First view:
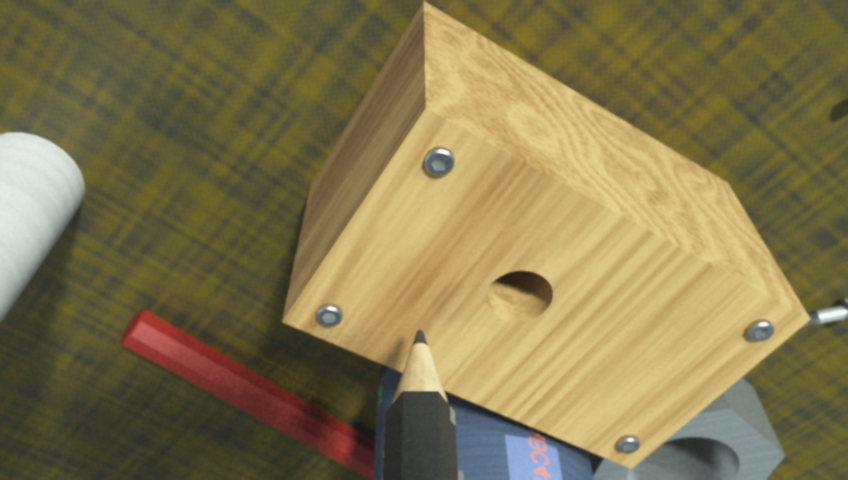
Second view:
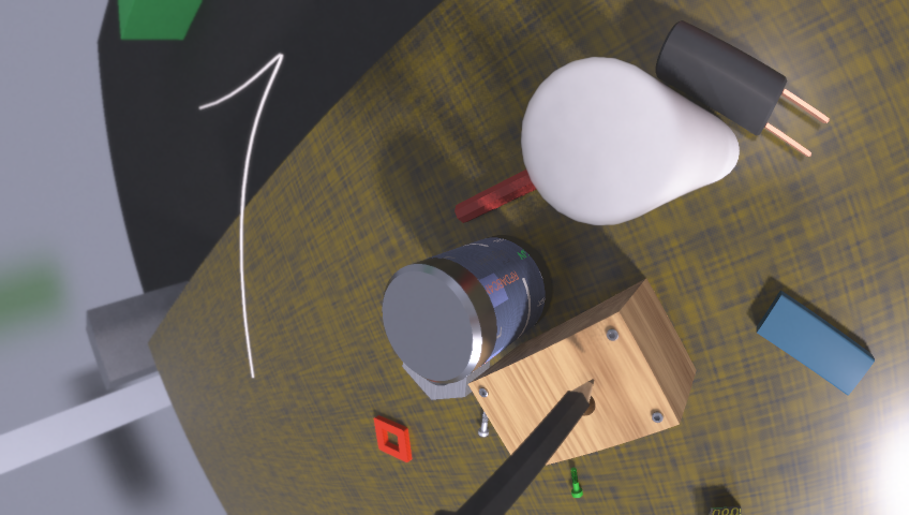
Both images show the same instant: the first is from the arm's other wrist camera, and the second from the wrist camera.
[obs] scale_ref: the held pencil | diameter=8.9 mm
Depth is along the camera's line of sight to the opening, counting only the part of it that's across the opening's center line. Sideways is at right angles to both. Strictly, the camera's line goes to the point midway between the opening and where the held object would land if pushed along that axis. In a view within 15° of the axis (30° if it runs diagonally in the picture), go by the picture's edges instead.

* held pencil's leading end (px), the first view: (420, 331)
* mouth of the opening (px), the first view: (519, 296)
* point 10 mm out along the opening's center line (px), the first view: (526, 343)
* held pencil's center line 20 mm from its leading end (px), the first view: (420, 443)
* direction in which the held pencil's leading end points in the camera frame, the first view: [-0.01, -0.58, 0.81]
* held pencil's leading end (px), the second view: (593, 380)
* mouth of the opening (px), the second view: (581, 403)
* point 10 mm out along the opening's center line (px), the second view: (570, 417)
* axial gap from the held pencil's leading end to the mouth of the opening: 7.0 mm
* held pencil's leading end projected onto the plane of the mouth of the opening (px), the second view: (600, 370)
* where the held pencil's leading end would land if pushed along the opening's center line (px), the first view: (419, 300)

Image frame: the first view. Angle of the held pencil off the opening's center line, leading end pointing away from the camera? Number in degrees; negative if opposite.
0
